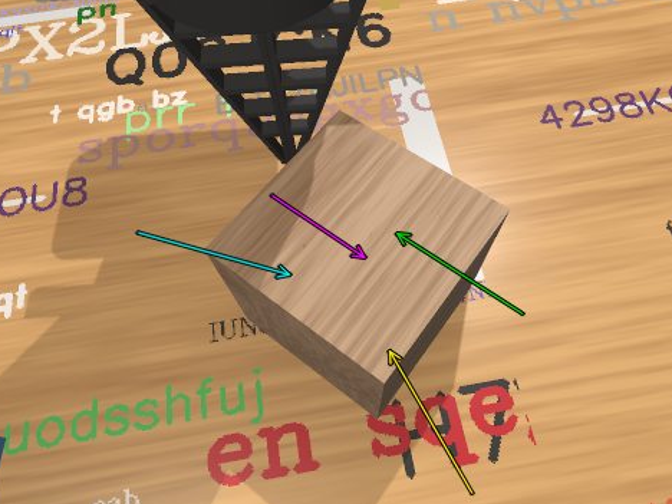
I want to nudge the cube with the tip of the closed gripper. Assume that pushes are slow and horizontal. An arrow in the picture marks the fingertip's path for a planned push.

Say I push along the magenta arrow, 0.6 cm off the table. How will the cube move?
It slides, and turns clockwise by about 40° (seen from above).
